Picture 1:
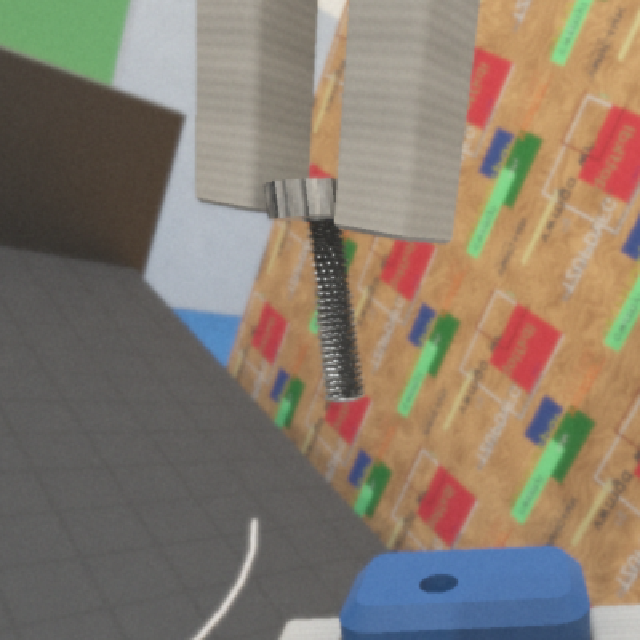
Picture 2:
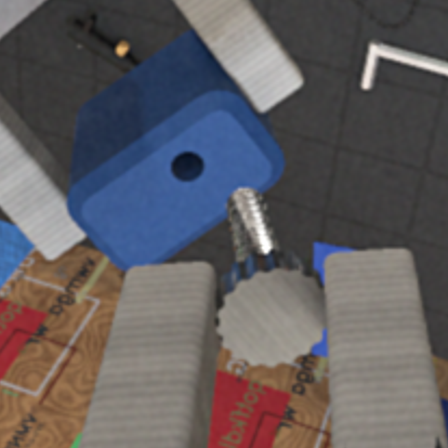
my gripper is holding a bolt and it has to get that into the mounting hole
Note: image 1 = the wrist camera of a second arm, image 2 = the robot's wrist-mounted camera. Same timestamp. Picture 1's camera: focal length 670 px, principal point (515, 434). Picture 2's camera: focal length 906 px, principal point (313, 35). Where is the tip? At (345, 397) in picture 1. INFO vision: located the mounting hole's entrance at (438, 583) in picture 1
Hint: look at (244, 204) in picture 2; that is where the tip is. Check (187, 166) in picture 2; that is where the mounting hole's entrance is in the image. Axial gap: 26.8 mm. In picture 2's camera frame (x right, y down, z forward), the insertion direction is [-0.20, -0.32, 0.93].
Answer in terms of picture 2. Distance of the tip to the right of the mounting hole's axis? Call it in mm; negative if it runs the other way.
6.8
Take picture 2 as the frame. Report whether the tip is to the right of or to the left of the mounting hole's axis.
Right
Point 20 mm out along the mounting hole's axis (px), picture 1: (426, 441)
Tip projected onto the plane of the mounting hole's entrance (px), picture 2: (222, 120)
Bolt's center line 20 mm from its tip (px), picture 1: (325, 223)
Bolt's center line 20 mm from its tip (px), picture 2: (268, 294)
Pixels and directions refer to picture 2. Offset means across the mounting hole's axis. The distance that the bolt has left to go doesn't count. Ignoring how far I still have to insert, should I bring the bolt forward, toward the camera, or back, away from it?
I should bring it back.
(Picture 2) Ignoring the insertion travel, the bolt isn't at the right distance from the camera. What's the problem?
It's too close to the camera.
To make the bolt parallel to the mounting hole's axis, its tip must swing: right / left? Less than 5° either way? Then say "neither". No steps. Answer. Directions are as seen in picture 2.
neither
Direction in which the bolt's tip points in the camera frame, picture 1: [0.04, 0.96, 0.27]
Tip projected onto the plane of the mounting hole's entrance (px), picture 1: (367, 597)
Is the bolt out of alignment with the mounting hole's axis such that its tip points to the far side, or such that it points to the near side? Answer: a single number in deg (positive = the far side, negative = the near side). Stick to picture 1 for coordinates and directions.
0
